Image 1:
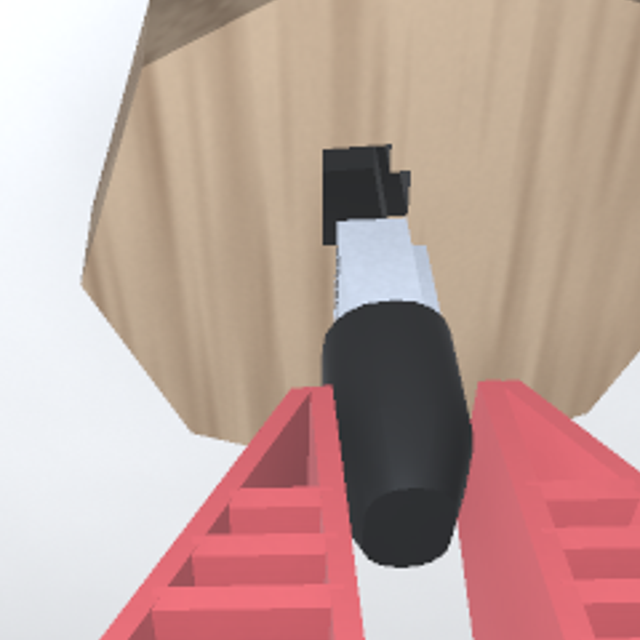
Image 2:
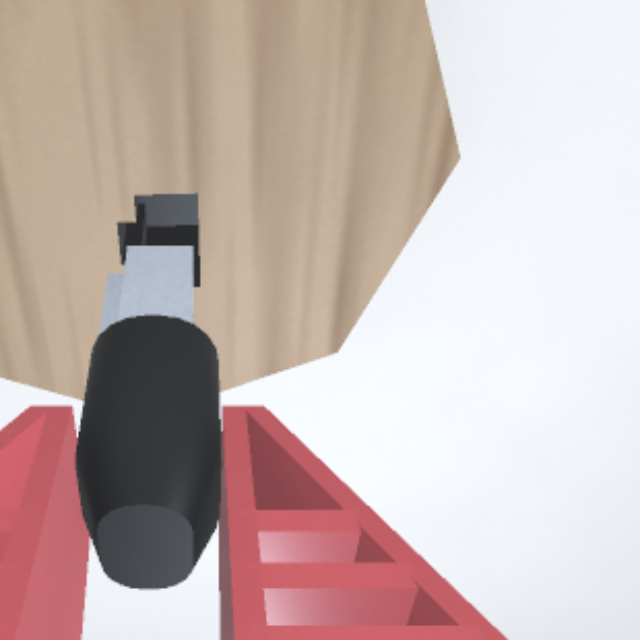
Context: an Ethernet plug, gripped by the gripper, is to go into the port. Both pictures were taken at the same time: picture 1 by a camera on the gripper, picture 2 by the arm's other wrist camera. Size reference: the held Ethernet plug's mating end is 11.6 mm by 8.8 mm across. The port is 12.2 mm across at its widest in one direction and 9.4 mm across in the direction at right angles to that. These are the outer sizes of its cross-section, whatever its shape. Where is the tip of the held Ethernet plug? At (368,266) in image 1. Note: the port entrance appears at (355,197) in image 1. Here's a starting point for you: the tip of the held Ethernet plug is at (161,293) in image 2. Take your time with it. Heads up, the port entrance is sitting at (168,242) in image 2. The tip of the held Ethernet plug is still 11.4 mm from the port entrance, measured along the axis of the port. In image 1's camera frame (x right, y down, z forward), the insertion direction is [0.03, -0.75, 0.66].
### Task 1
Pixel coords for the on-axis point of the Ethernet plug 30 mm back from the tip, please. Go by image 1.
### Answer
(401,488)

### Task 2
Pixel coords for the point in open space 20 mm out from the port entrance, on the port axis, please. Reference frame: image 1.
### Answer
(372,315)

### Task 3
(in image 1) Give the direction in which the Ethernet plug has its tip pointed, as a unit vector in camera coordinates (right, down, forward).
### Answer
[0.03, -0.75, 0.66]

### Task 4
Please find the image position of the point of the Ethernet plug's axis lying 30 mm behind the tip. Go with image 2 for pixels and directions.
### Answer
(148,505)

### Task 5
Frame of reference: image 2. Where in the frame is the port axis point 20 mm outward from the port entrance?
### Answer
(163,347)

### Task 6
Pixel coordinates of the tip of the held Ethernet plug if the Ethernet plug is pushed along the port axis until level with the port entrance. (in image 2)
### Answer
(164,237)

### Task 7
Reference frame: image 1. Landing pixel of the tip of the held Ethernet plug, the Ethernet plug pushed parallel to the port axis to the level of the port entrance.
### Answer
(358,202)

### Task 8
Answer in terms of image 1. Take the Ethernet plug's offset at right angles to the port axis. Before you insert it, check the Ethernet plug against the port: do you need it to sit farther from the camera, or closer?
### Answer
Closer

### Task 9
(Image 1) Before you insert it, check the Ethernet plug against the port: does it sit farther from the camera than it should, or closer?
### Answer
Farther

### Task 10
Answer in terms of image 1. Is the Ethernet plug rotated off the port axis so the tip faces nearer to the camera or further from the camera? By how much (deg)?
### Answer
0 degrees

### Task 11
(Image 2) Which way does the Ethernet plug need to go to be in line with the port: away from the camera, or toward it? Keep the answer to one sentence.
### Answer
It needs to go away from the camera.

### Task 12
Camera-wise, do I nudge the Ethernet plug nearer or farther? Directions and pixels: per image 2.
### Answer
farther
